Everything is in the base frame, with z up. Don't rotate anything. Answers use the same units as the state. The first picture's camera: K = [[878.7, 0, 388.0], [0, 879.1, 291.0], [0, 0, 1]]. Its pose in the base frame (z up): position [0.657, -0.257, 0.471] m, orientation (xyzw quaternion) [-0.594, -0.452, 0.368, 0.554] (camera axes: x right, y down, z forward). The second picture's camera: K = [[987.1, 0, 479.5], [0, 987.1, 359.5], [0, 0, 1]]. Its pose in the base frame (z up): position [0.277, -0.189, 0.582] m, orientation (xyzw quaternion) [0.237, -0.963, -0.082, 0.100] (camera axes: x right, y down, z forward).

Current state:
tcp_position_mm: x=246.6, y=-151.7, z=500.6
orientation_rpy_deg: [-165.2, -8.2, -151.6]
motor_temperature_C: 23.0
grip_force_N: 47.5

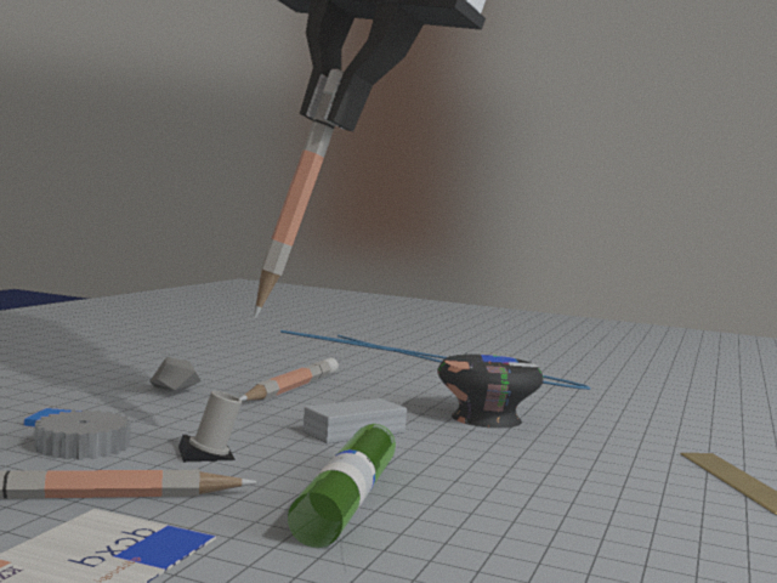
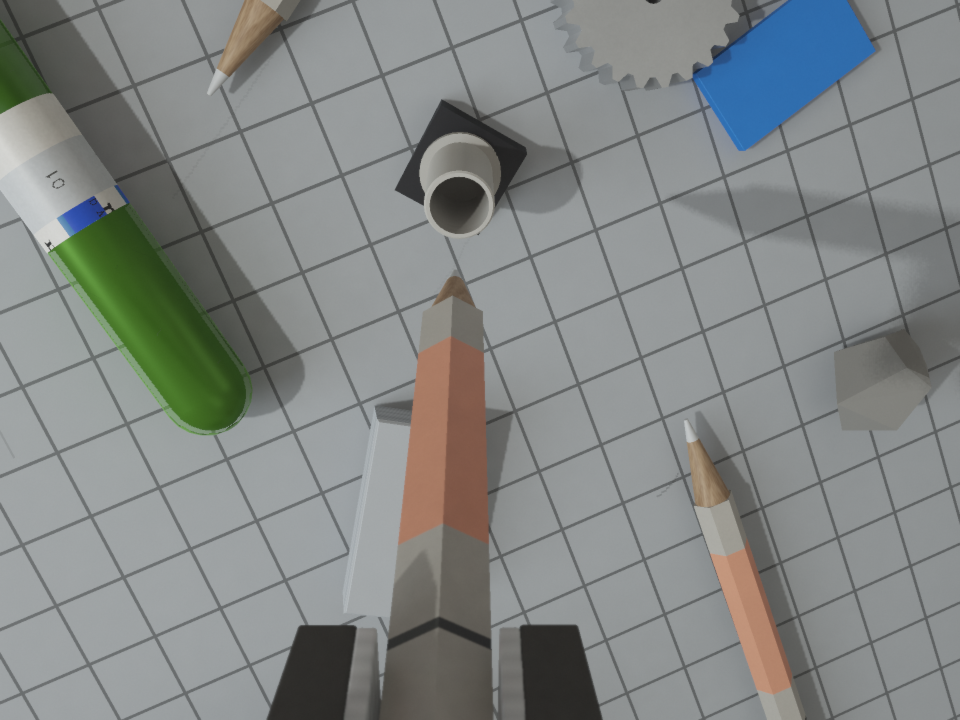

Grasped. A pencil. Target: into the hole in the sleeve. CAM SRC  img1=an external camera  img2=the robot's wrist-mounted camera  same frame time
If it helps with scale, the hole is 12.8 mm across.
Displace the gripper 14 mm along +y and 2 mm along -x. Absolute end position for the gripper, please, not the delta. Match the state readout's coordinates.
x=244.6, y=-137.7, z=500.6
